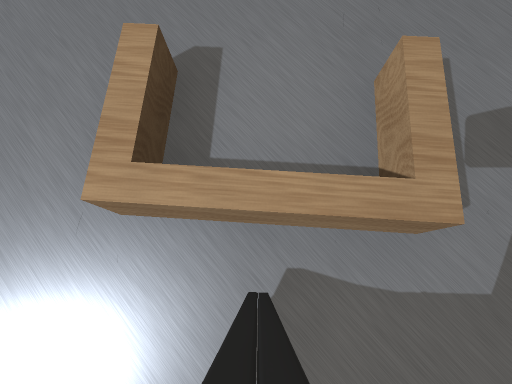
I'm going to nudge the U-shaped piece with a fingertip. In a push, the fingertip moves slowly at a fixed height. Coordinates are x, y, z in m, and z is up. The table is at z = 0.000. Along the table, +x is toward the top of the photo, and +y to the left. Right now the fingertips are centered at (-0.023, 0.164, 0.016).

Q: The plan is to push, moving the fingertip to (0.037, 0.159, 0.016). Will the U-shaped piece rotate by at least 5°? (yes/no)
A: no

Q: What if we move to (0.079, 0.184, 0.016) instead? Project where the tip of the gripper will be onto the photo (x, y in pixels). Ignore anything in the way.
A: (217, 81)
